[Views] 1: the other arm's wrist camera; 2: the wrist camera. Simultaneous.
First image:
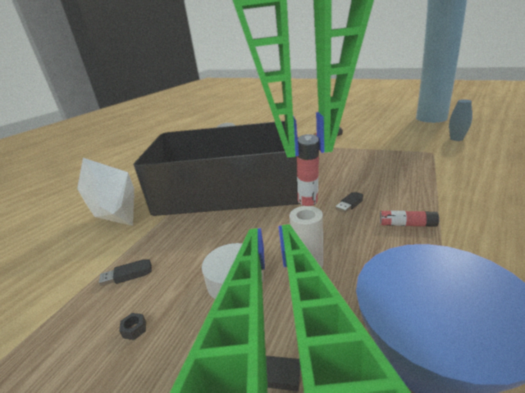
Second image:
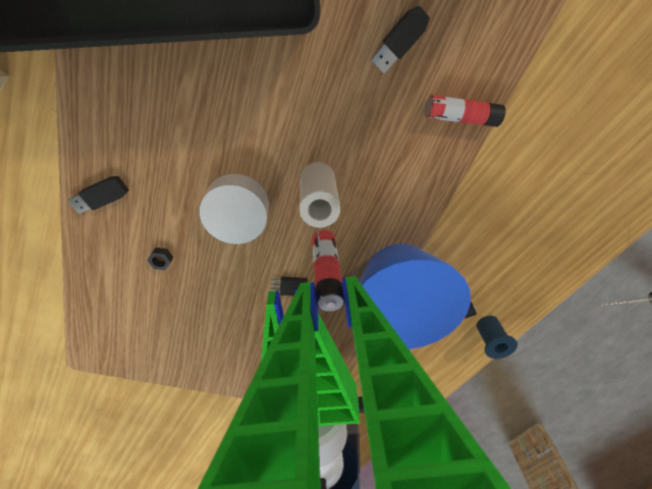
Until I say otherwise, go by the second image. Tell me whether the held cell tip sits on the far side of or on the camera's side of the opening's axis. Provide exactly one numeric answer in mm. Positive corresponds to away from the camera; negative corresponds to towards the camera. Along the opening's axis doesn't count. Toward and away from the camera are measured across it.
10
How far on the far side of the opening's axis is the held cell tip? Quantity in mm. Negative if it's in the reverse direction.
10
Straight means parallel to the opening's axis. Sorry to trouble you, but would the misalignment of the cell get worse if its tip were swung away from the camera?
No
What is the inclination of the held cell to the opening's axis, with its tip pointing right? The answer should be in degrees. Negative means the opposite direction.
-1.0
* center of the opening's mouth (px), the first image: [306, 214]
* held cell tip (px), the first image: [307, 200]
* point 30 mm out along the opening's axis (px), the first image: [304, 180]
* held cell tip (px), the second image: [323, 238]
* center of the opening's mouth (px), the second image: [320, 210]
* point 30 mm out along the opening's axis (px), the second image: [321, 234]
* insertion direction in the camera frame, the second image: [-0.04, -0.55, 0.84]
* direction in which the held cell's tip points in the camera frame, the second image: [-0.07, -0.67, 0.74]
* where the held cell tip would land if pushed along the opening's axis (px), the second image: [322, 223]
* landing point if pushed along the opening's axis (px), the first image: [308, 221]
